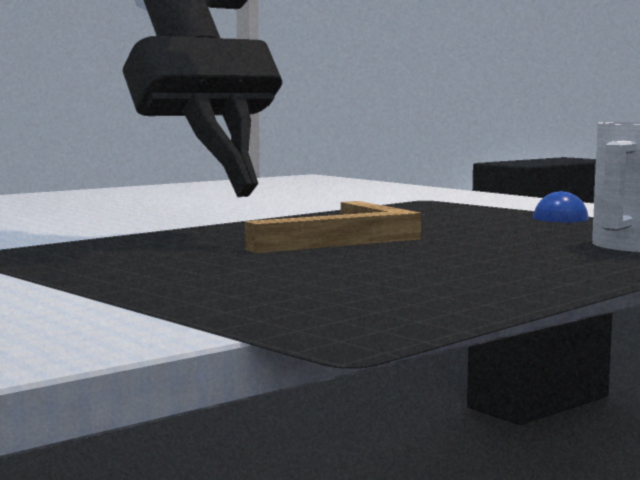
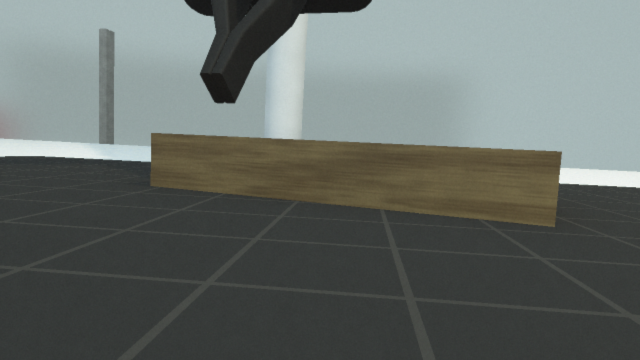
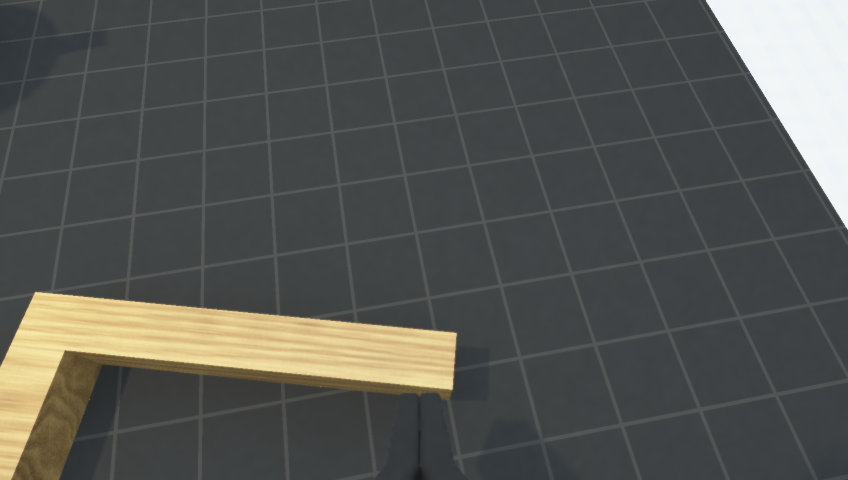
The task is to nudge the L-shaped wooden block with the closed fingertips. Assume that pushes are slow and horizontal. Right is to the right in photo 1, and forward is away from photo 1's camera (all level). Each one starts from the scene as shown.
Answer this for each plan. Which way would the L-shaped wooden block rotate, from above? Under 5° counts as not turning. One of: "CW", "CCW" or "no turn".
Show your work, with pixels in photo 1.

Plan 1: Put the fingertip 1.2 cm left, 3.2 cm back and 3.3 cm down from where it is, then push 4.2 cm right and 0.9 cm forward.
Center of mass: (349, 226)
Path: (228, 238) to (285, 236)
Looking along the push, its line passes 4.9 cm right of the center of mass.
Pushing on the right turns it counterclockwise.
Answer: CCW

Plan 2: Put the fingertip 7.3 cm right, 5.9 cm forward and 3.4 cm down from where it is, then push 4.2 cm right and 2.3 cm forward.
Center of mass: (349, 226)
Path: (340, 223) to (389, 220)
Looking along the push, its line passes 2.3 cm left of the center of mass.
Pushing on the left turns it clockwise.
Answer: CW

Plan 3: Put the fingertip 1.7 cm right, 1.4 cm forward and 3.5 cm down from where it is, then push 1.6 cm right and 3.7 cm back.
Center of mass: (349, 226)
Path: (271, 232) to (290, 239)
Looking along the push, its line passes 6.7 cm right of the center of mass.
Pushing on the right turns it counterclockwise.
Answer: CCW

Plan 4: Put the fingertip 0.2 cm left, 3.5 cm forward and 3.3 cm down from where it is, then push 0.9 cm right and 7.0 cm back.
Center of mass: (349, 226)
Path: (248, 226) to (253, 239)
Looking along the push, its line passes 8.2 cm right of the center of mass.
Pushing on the right turns it counterclockwise.
Answer: CCW
